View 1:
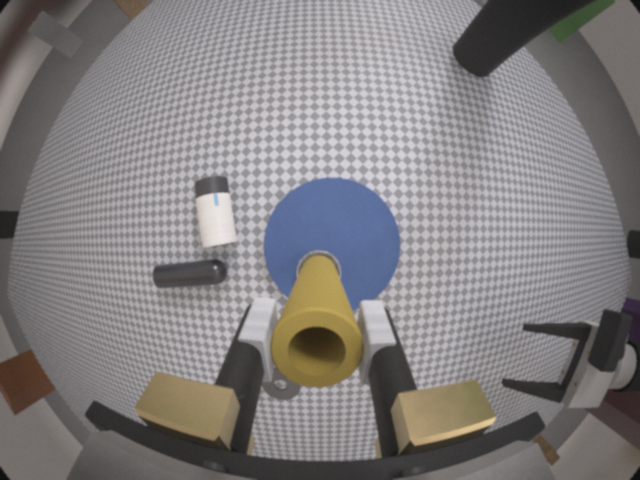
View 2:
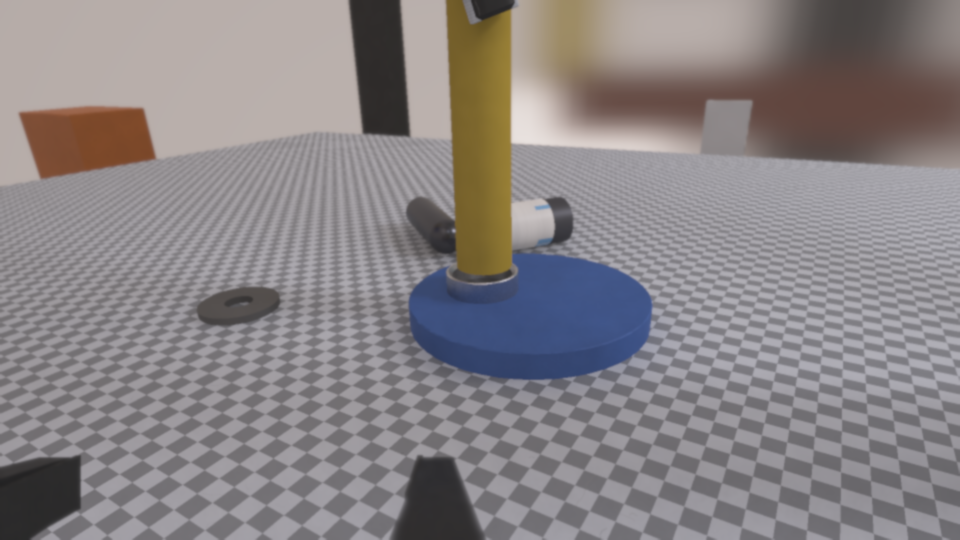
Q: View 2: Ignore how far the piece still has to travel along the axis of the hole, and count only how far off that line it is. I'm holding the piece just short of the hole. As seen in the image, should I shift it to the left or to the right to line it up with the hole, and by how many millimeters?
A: To the left, 1.2 mm

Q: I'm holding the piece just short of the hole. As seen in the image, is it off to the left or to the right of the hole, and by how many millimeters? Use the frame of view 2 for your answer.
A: To the right, 1.2 mm

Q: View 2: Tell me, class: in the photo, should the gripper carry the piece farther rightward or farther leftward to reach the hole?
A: It should carry it farther leftward.
